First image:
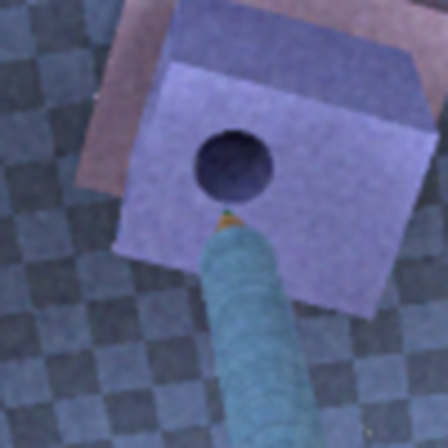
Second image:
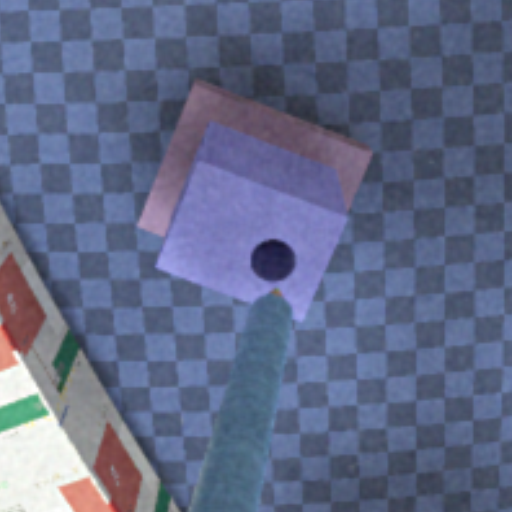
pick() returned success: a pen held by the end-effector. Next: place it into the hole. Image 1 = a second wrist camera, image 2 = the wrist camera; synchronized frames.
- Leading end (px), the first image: (226, 212)
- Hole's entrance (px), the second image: (273, 260)
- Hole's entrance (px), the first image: (233, 167)
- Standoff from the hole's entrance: 19.9 mm
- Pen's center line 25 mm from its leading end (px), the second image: (268, 326)
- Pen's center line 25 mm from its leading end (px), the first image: (242, 284)
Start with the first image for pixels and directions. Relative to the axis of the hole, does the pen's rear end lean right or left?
Right
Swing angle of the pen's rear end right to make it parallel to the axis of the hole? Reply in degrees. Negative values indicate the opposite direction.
-5
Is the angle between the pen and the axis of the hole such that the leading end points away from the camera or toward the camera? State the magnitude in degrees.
1° toward
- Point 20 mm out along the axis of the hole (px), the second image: (273, 288)
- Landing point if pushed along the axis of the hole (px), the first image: (227, 166)
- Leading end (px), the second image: (277, 289)
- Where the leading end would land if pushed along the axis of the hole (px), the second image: (276, 261)
